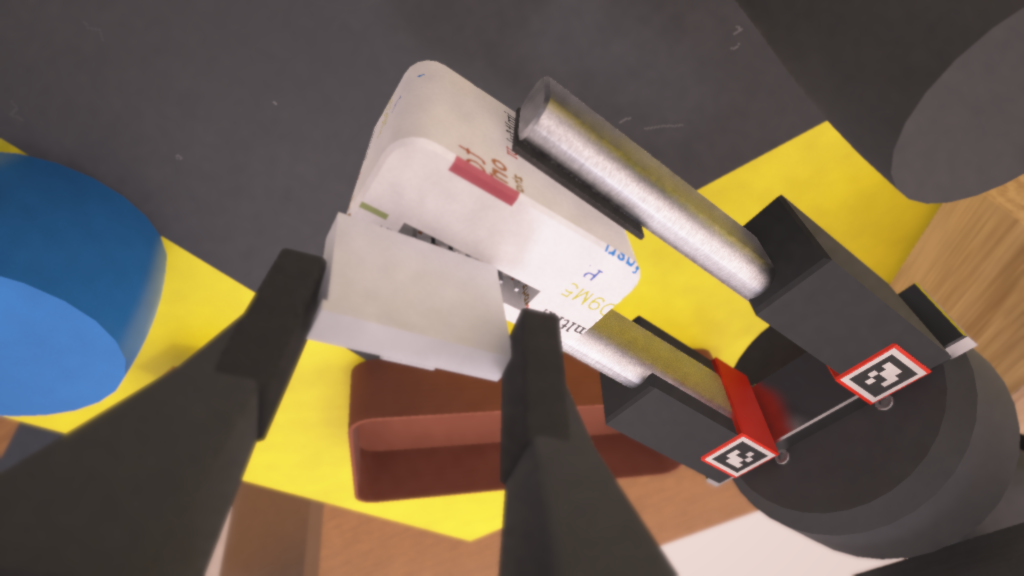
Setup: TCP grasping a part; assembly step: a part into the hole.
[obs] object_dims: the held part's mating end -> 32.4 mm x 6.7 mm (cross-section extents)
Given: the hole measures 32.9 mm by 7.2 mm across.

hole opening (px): (467, 270)
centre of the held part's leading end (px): (416, 252)
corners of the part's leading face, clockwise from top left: (338, 211), (496, 265), (480, 286), (326, 237)
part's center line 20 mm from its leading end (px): (419, 333)
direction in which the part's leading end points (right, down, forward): [-0.15, -0.72, 0.68]
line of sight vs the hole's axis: 40 deg
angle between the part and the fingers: 11 deg
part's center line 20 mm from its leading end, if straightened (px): (406, 327)
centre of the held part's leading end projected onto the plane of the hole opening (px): (417, 244)
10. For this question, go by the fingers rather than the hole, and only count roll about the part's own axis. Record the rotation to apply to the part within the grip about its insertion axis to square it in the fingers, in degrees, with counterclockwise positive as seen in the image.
+14°
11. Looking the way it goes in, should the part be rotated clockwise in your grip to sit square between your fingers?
No
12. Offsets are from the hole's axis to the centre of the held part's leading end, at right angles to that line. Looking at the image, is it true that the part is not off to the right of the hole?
Yes
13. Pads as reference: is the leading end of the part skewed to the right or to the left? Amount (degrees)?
left, 11 deg
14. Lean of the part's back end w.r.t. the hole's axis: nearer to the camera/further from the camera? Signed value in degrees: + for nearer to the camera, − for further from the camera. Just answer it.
-4
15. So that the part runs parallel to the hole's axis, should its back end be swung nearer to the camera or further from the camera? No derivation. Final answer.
nearer
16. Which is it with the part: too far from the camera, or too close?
Too close to the camera, 6 mm.
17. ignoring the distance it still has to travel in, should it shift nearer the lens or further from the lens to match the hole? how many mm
further from the lens, 6 mm
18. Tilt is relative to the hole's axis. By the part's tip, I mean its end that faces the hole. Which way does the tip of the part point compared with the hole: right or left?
Left
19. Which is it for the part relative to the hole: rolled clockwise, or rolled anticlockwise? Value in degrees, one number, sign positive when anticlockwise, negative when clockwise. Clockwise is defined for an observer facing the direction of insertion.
+4
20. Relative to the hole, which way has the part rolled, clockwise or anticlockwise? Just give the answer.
anticlockwise
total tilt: 7 deg
